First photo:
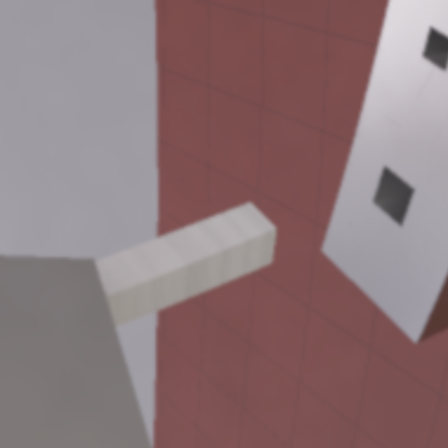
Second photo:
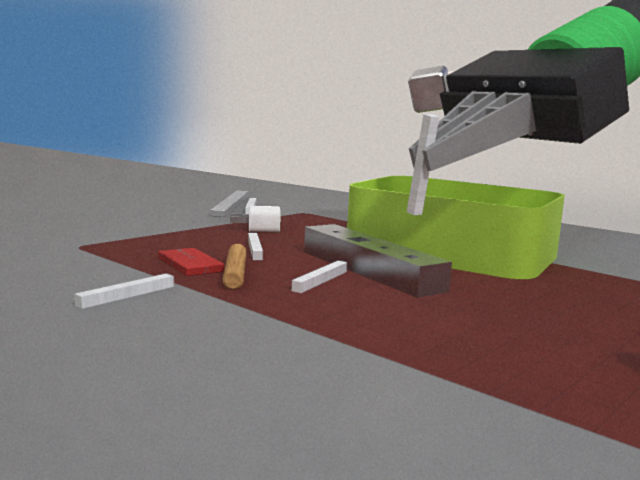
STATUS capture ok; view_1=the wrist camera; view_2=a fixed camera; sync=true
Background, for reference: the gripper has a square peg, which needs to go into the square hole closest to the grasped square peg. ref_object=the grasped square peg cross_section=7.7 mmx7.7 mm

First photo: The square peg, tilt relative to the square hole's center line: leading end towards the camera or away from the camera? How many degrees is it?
towards, 6.0 degrees

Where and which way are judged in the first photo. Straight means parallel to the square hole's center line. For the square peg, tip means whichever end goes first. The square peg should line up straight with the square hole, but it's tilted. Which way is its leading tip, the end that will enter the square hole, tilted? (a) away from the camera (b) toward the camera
b

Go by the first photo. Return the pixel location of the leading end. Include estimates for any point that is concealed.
(260, 232)

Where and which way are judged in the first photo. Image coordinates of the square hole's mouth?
(393, 195)

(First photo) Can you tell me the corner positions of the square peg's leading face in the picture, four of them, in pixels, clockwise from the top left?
(249, 202), (276, 228), (271, 262), (246, 236)

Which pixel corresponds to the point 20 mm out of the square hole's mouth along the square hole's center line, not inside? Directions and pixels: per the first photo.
(316, 219)

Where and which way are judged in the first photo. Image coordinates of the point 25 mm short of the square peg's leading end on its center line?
(131, 284)

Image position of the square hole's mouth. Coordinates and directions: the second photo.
(411, 256)

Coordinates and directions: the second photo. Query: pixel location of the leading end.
(414, 213)

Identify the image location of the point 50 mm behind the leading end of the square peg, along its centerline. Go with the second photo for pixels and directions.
(426, 143)

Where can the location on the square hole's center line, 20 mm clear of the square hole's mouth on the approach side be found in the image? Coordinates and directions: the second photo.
(413, 229)

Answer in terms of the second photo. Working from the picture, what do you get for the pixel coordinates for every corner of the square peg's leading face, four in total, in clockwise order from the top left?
(406, 211), (414, 211), (421, 214), (413, 215)

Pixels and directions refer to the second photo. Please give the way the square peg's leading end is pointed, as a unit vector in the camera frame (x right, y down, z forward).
[-0.12, 0.94, 0.33]

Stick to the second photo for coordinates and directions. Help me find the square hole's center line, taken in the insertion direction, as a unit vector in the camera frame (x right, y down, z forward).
[-0.05, 0.98, 0.22]

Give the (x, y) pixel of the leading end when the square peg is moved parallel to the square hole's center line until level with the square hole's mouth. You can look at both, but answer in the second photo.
(410, 256)

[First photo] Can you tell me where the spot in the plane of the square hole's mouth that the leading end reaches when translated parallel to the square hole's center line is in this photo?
(390, 194)
